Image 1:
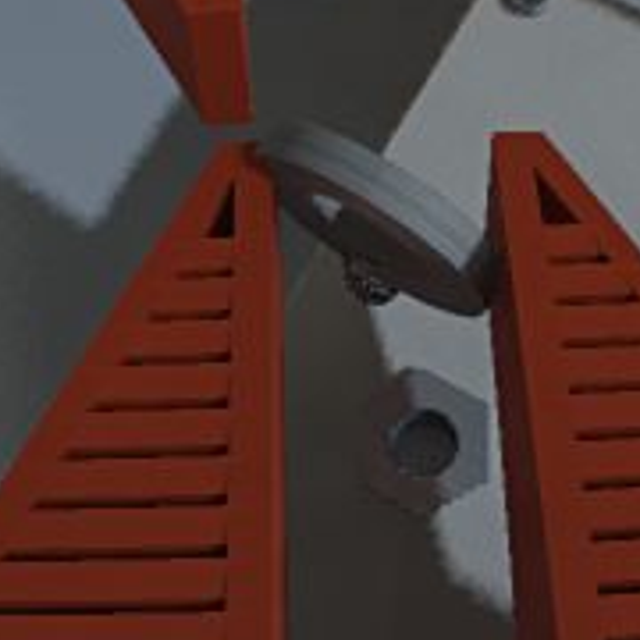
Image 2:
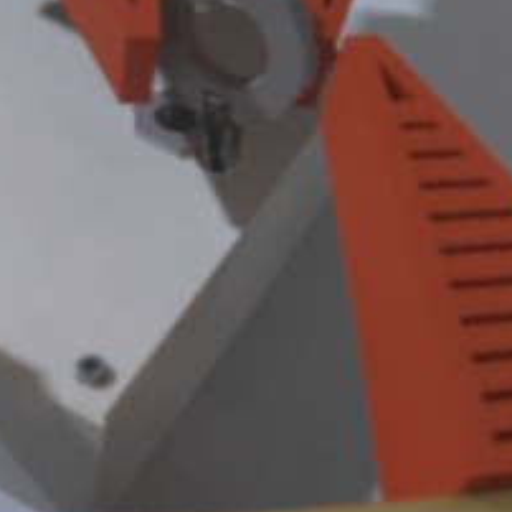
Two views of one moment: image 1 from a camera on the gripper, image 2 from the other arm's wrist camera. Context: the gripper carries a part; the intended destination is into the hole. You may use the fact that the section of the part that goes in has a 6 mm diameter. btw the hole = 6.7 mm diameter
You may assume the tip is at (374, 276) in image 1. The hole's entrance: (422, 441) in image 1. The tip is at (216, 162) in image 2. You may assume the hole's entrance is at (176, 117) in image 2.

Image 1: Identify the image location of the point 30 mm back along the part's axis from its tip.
(378, 187)
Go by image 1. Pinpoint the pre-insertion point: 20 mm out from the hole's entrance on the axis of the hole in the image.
(420, 397)
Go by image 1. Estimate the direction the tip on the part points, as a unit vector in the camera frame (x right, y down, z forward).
[0.01, 0.24, 0.97]
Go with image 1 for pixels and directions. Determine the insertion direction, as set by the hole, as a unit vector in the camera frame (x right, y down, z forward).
[0.06, 0.30, 0.95]
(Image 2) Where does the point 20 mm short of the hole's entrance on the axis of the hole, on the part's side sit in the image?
(193, 8)
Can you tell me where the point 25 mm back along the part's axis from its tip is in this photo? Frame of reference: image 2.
(233, 7)
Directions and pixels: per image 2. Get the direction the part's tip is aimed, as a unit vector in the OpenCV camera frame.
[0.02, 0.79, 0.61]
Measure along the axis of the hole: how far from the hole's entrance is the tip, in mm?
5.0 mm
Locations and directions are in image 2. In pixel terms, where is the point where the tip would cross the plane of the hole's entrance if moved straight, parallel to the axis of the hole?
(211, 189)
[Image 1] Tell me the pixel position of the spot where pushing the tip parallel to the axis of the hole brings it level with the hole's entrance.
(376, 291)
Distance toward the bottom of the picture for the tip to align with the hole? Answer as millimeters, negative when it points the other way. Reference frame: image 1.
15.1
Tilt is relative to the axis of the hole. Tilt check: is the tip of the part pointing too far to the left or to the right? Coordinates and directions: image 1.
left
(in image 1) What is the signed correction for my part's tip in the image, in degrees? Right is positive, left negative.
3°
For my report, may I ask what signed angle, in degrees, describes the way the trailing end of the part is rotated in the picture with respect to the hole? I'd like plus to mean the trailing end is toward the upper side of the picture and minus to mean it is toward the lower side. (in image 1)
-4°
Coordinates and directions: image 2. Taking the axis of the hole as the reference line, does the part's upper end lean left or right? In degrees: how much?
left, 3°
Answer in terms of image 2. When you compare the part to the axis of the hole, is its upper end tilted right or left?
left
